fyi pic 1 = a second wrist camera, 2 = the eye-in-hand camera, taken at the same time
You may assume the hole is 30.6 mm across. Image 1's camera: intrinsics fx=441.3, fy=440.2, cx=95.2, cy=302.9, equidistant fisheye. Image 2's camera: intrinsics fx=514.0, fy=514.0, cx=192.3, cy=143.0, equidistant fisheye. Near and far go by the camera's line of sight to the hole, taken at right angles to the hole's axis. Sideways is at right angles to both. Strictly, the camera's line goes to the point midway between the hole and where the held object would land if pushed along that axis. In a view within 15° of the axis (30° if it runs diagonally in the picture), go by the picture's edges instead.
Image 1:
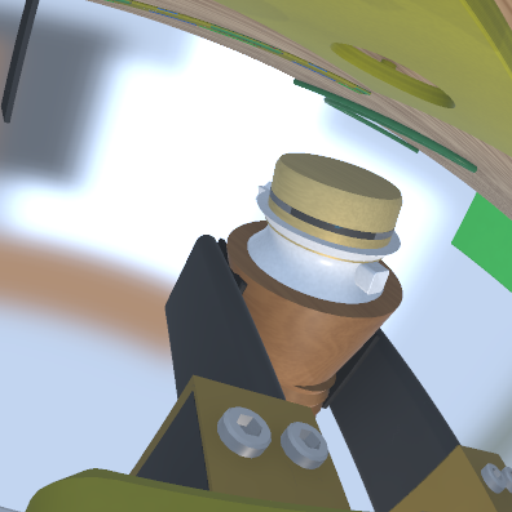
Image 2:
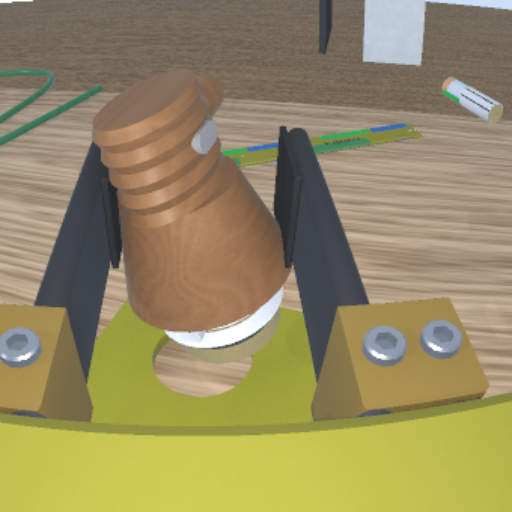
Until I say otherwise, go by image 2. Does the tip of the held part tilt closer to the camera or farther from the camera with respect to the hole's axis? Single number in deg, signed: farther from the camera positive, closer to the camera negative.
-3

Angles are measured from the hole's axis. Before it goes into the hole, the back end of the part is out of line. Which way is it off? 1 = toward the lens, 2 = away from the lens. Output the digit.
2
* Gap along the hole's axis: 24.9 mm
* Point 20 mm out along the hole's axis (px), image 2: (197, 312)
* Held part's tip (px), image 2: (229, 325)
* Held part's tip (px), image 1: (341, 173)
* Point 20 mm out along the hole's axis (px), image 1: (360, 154)

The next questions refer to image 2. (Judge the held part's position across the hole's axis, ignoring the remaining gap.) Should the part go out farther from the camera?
Yes

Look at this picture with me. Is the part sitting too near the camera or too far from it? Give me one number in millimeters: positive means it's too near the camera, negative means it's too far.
+10.5 mm
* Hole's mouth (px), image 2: (202, 356)
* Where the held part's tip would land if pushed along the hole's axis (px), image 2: (231, 381)
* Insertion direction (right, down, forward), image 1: [0.26, -0.80, -0.53]
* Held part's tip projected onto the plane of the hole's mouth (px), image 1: (387, 60)
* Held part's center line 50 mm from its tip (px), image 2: (167, 158)
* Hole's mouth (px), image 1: (392, 75)

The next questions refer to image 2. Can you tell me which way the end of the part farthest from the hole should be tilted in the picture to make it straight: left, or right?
Right

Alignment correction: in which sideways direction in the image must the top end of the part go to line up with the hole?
Right
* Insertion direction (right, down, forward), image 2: [0.07, 0.89, 0.45]
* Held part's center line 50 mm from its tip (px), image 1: (280, 366)

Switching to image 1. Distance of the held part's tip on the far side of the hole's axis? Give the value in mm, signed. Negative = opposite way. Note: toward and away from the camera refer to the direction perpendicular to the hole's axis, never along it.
-13.2
